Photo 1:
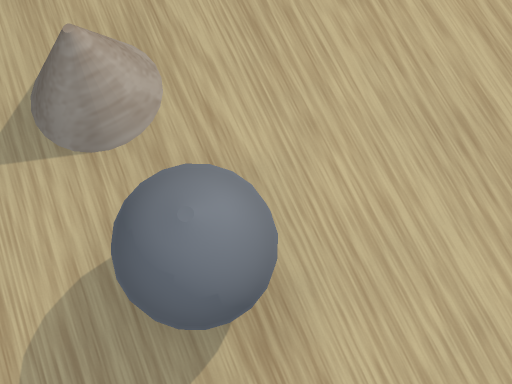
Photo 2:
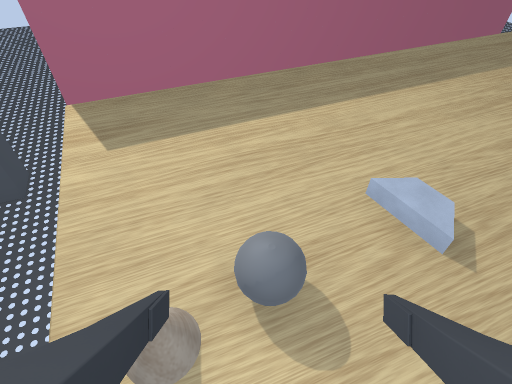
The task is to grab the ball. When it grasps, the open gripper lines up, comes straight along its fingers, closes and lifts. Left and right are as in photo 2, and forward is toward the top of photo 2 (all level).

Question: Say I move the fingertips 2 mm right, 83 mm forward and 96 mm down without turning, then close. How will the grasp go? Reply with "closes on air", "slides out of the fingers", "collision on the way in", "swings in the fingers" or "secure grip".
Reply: secure grip
